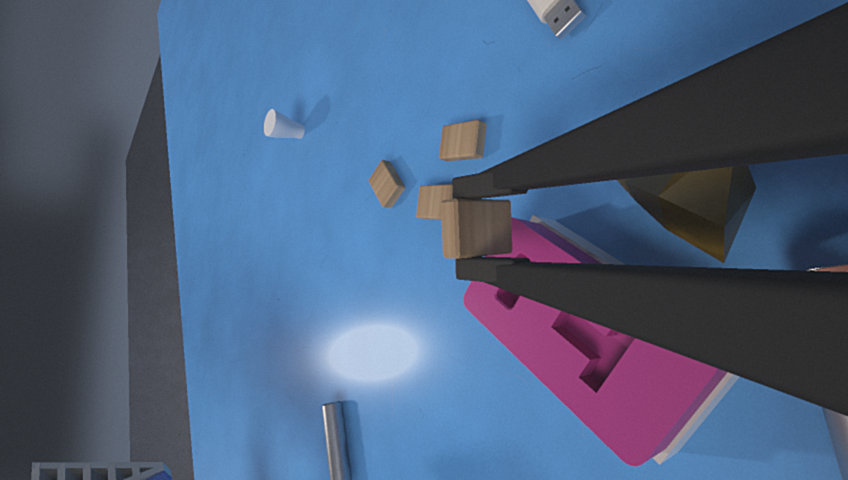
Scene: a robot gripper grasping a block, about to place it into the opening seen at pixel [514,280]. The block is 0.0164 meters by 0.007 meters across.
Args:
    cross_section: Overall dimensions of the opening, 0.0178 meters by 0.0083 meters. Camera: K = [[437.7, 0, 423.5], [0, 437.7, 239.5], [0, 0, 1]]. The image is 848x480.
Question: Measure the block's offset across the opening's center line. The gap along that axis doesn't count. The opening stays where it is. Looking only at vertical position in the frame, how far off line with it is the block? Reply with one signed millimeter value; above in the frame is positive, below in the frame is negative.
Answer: +16.6 mm

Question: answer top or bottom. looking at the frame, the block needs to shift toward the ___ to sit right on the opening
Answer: bottom

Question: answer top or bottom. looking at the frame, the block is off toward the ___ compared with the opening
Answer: top

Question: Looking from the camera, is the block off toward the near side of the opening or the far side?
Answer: Near side

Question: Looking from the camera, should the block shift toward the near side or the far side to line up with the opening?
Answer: Far side

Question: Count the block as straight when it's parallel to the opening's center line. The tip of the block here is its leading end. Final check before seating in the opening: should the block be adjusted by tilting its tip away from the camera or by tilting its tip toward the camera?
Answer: It should be adjusted by tilting its tip 5° away from the camera.

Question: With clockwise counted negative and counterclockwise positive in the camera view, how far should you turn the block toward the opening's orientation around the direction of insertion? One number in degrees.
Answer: -30°

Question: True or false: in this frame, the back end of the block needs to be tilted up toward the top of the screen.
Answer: True

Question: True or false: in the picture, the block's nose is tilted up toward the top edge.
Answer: True
